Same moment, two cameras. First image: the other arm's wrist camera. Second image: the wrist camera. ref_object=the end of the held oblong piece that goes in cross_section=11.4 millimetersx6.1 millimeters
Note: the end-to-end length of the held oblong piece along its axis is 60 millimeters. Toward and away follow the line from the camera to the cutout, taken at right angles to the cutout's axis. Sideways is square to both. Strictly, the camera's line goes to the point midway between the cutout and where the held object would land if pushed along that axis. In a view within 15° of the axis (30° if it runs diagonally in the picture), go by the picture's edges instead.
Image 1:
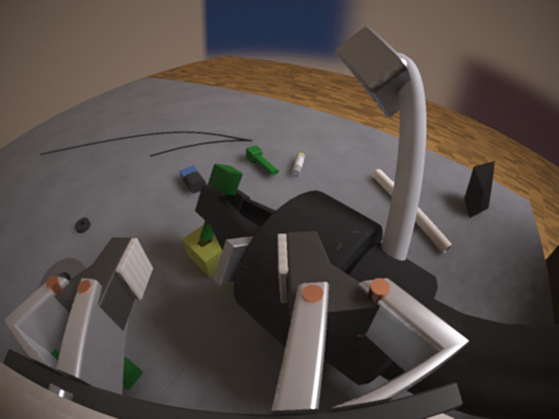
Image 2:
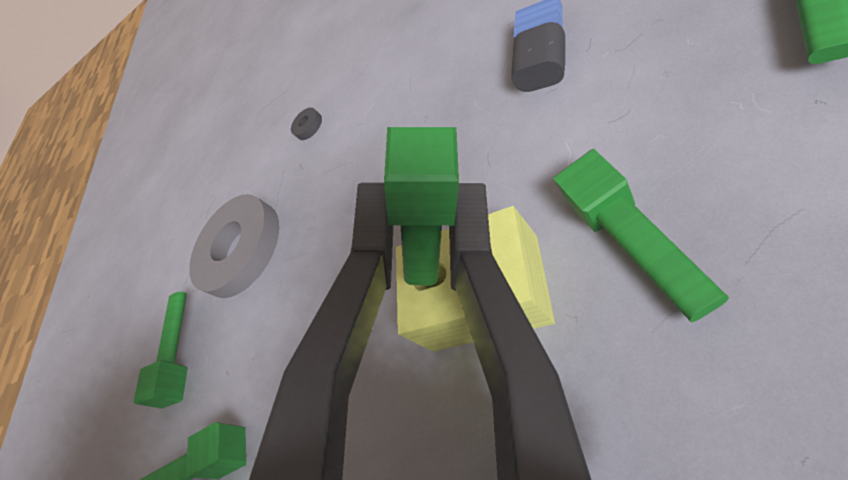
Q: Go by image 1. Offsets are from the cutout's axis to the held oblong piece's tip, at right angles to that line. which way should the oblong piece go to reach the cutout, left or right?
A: left
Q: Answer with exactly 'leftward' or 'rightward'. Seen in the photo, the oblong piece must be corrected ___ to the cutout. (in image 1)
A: leftward
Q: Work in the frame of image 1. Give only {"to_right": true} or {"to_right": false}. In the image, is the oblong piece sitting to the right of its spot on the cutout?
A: {"to_right": true}
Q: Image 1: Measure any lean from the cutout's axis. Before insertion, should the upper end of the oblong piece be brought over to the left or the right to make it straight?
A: left
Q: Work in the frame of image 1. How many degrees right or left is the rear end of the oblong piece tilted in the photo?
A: 27° right.
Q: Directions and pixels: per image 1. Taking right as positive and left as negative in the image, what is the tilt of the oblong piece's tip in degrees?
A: -27°
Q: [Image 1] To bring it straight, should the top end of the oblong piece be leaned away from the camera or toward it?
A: Lean it 16 degrees toward the camera.
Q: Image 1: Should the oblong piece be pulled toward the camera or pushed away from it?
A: pushed
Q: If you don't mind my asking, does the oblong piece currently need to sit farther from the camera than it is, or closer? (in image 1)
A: farther
